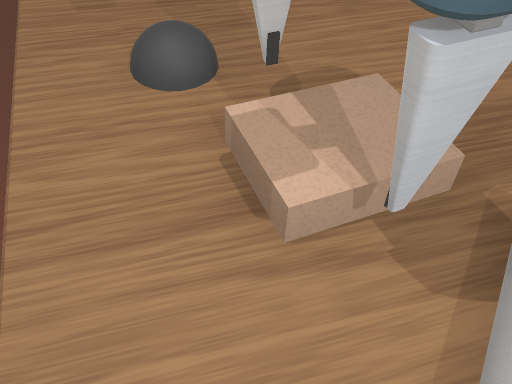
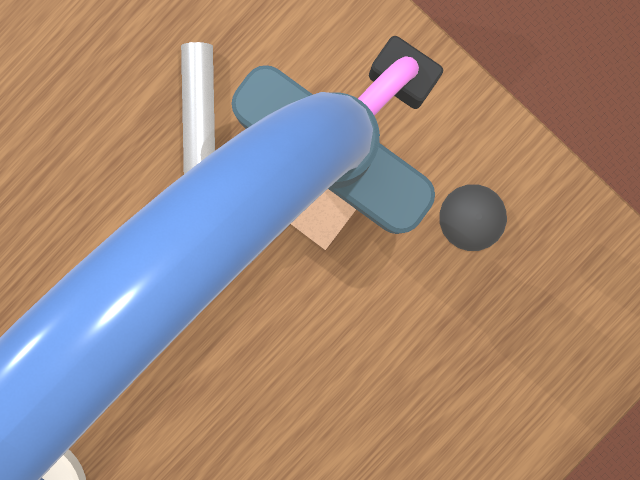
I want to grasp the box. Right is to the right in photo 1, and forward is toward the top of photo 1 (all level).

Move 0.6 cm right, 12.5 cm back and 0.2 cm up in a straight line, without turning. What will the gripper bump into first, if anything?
Nothing
